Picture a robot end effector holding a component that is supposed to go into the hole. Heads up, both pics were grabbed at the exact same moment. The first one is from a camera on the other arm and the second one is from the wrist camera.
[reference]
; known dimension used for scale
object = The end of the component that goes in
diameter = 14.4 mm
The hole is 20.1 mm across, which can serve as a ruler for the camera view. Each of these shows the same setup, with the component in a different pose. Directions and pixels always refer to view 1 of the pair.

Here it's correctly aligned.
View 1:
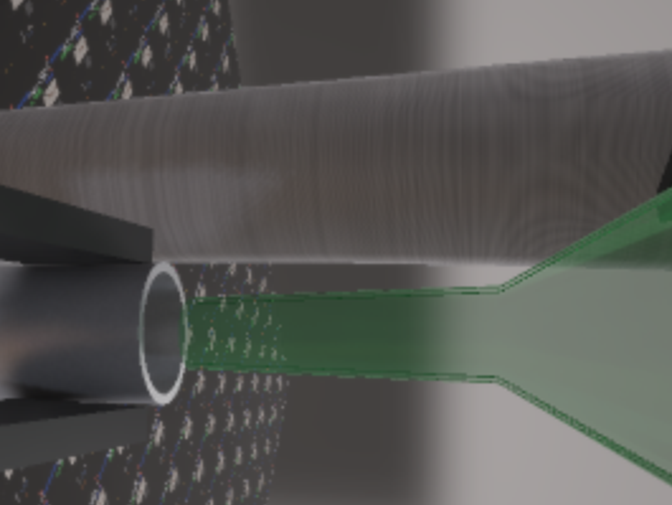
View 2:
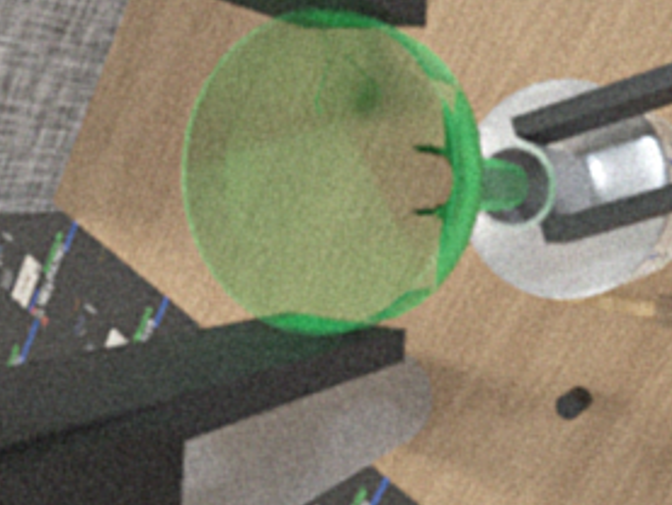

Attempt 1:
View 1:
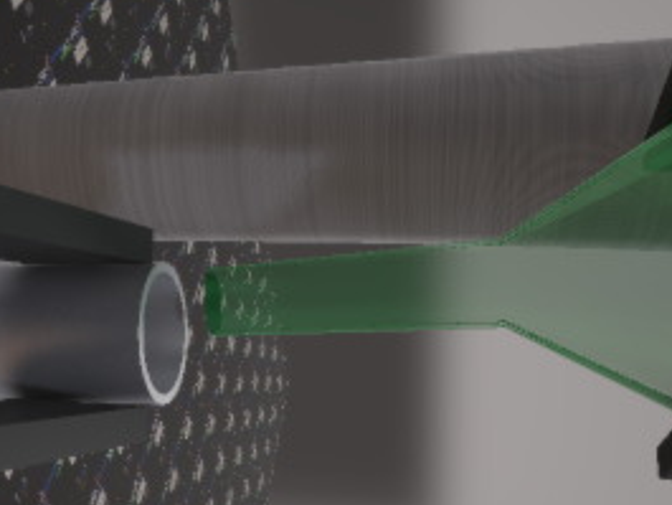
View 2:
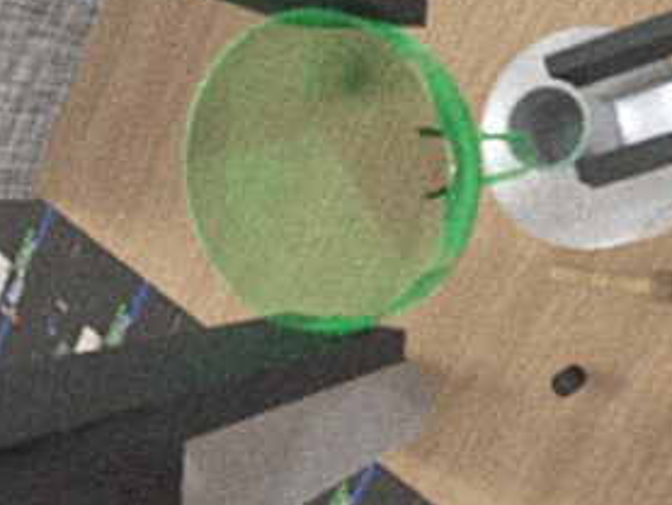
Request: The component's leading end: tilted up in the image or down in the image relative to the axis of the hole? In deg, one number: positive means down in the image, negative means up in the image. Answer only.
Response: 4

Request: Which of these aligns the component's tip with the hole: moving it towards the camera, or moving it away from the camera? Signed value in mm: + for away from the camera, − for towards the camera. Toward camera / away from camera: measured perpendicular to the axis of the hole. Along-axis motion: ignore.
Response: -8.6

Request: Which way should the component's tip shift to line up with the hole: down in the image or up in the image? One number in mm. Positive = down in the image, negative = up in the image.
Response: 5.1

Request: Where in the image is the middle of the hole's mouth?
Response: [165, 333]

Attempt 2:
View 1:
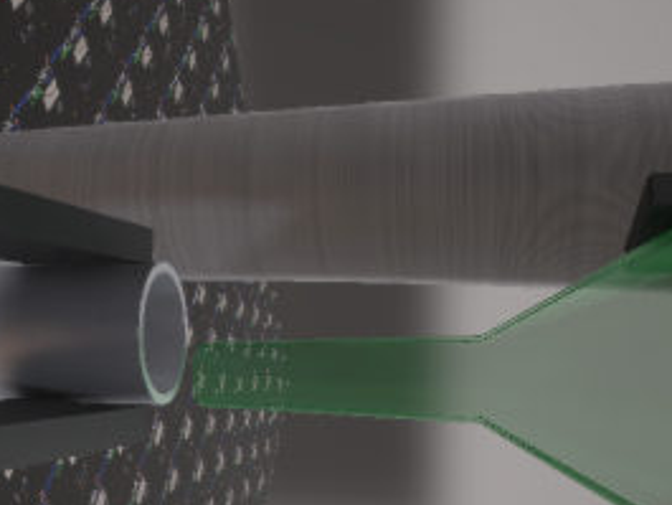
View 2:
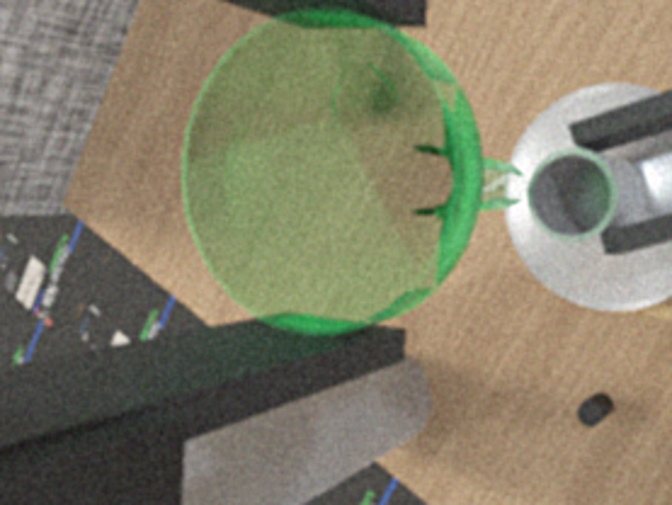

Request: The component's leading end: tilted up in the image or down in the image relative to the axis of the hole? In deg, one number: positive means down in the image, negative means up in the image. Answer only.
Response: 0

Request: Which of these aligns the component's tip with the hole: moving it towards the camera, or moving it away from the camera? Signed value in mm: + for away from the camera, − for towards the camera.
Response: -14.8

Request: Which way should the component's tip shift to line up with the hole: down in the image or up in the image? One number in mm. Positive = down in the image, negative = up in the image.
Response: -6.9

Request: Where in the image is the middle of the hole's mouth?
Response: [165, 333]

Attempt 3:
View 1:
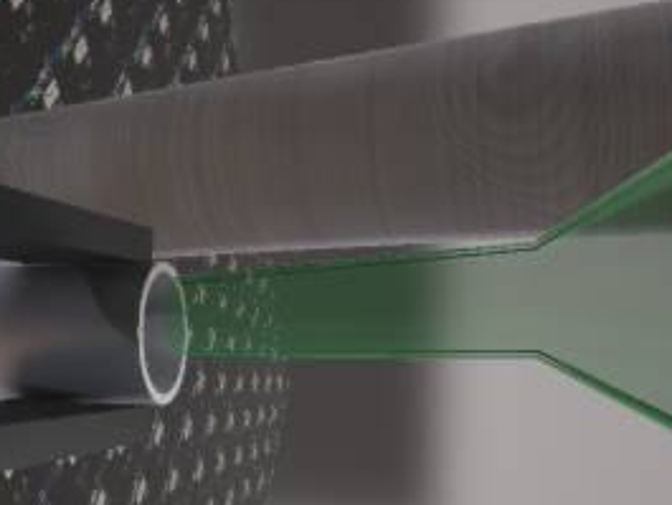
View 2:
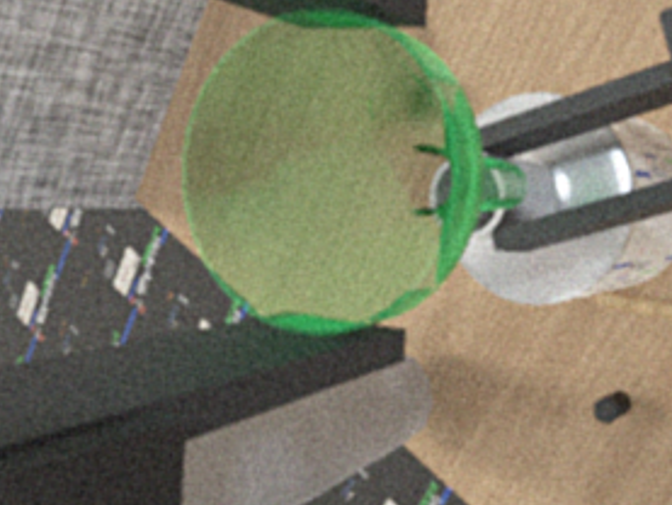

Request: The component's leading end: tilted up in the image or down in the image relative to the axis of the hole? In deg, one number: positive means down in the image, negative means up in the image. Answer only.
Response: 2

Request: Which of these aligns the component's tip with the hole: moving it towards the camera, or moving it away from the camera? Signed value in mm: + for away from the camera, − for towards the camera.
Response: 16.2

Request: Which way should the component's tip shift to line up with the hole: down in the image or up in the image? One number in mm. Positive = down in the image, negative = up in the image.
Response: 2.5

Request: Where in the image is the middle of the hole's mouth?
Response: [165, 333]

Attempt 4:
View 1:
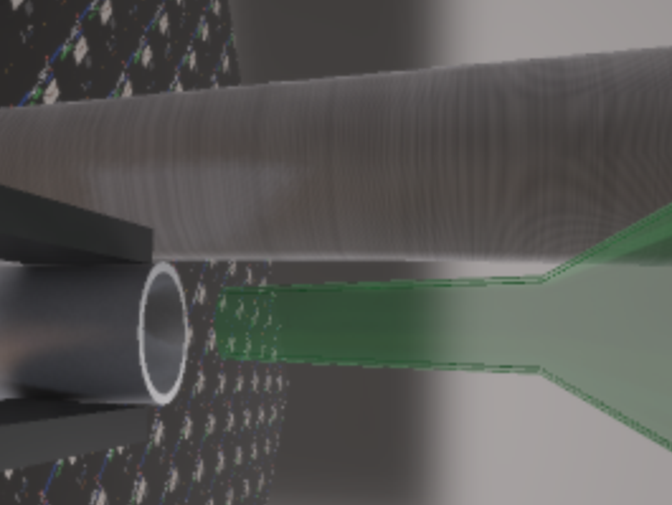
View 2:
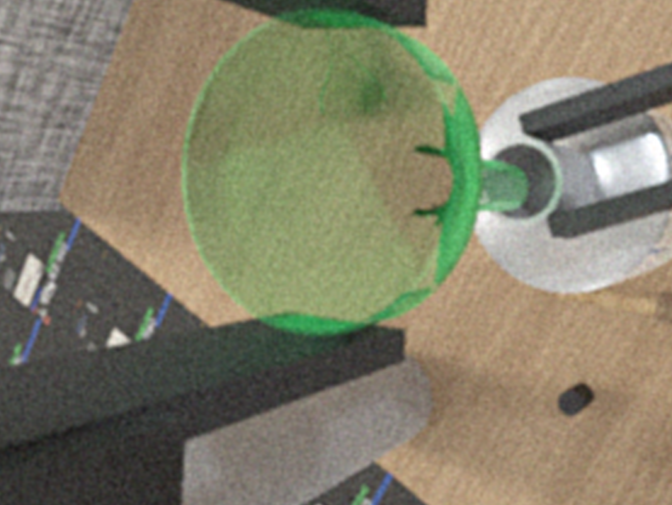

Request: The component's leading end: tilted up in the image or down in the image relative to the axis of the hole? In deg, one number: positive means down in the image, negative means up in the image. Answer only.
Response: 0

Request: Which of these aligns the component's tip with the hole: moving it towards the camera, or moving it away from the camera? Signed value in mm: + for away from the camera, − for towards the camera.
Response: -0.5

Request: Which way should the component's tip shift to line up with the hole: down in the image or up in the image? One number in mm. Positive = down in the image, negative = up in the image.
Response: 1.6

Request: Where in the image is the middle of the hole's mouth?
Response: [165, 333]
